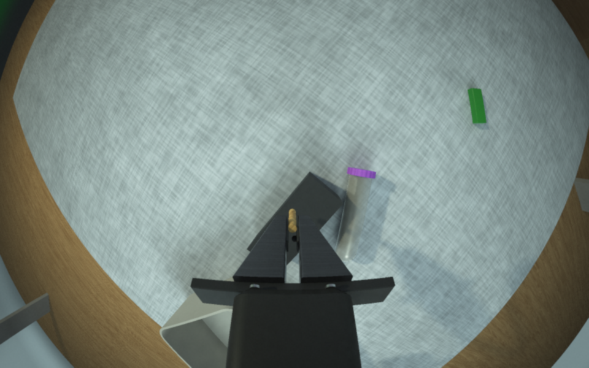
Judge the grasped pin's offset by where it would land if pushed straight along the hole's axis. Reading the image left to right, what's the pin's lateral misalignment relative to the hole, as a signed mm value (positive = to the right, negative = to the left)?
-8 mm

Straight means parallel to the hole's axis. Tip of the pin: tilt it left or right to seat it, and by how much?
Right by 5°

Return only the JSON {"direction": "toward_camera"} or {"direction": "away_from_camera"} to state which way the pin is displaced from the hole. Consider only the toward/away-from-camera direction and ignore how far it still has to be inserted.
{"direction": "toward_camera"}

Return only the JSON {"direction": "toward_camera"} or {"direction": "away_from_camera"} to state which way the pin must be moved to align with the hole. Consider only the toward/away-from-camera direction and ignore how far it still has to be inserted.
{"direction": "away_from_camera"}
